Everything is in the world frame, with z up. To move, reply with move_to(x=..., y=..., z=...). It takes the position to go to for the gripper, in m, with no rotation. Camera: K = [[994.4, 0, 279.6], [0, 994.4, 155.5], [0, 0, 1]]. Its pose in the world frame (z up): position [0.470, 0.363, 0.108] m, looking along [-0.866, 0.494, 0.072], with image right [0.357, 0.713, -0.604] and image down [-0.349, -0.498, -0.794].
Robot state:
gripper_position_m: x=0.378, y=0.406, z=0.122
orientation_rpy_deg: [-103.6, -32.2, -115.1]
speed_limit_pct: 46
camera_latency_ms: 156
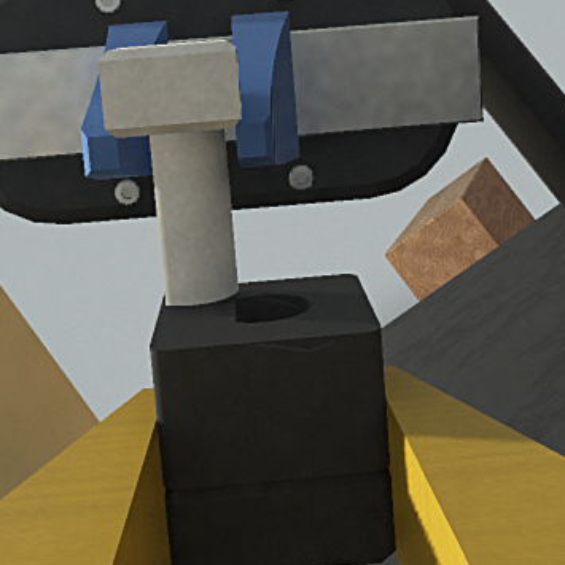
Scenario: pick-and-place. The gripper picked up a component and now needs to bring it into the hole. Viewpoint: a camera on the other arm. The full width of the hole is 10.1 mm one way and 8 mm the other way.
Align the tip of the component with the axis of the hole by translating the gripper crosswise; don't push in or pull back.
move_to(x=0.385, y=0.409, z=0.117)
